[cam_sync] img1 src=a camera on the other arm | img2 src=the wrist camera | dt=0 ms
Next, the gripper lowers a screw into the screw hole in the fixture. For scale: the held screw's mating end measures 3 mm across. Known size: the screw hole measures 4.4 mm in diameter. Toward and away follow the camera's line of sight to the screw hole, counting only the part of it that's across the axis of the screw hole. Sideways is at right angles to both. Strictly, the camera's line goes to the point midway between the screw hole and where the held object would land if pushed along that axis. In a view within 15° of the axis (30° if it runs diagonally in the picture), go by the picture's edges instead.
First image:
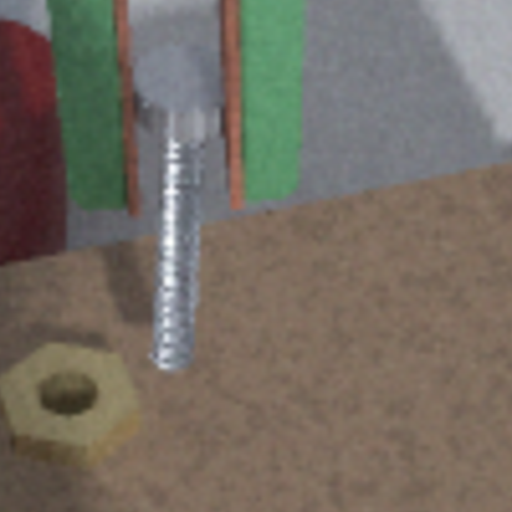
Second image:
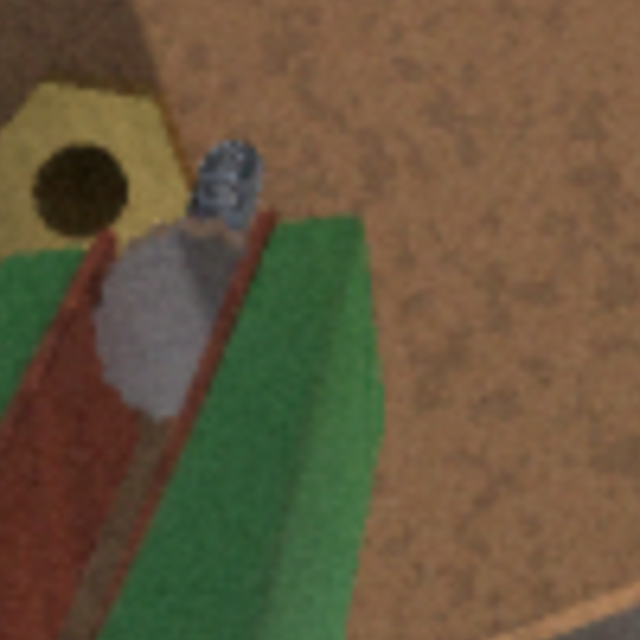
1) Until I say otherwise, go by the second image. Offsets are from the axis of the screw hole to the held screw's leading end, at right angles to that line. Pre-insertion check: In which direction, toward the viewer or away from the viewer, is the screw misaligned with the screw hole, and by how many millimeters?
Toward the viewer, 4.4 mm
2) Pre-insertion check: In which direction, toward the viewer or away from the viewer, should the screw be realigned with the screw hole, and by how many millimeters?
Away from the viewer, 4.4 mm
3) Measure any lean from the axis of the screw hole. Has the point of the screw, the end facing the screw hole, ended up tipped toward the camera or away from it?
Away from it
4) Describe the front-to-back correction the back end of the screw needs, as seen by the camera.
Leaning away from the camera
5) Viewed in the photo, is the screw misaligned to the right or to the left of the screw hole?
Right
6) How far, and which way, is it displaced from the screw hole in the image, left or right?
6.0 mm right
